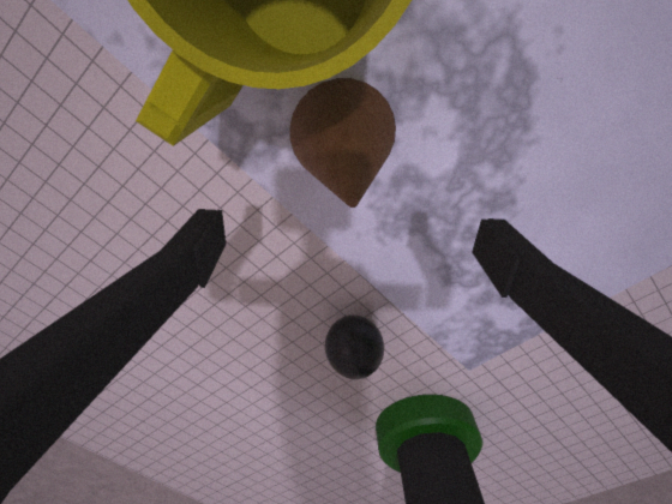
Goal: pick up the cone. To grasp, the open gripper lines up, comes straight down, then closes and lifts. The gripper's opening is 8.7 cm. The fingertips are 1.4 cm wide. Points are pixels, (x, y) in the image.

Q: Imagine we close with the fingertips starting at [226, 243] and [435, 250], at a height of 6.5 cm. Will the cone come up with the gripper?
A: No
